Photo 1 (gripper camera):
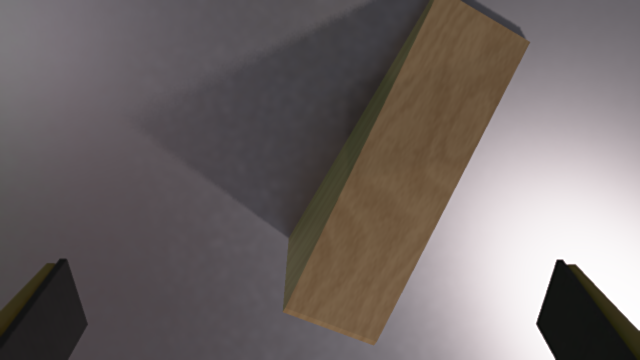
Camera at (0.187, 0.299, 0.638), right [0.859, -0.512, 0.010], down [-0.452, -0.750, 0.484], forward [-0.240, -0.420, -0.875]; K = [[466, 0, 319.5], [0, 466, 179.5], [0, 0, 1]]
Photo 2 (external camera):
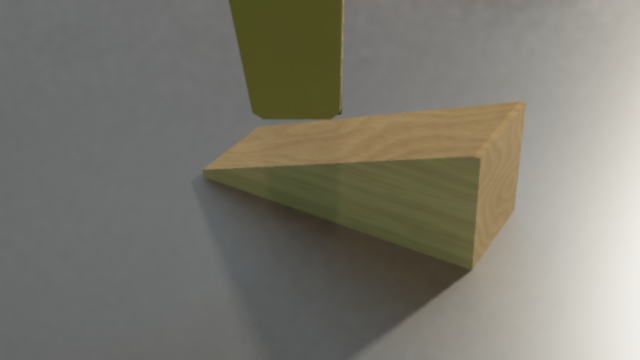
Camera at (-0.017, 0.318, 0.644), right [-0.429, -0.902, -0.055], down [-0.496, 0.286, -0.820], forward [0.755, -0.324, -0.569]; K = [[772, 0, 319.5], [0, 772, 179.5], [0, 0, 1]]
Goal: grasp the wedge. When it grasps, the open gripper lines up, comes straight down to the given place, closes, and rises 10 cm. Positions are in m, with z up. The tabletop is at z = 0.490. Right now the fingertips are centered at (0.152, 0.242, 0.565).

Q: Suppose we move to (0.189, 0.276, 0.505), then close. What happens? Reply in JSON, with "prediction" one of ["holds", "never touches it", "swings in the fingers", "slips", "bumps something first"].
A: {"prediction": "never touches it"}

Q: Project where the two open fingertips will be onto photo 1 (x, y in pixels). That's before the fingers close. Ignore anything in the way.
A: (187, 1) and (541, 4)

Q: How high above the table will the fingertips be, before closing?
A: 0.015 m
